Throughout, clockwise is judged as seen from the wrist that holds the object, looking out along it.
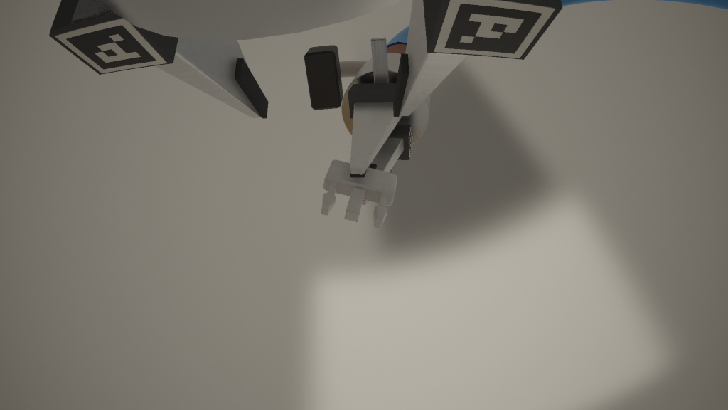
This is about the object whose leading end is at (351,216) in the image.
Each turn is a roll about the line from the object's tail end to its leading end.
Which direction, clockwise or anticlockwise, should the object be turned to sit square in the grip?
Clockwise
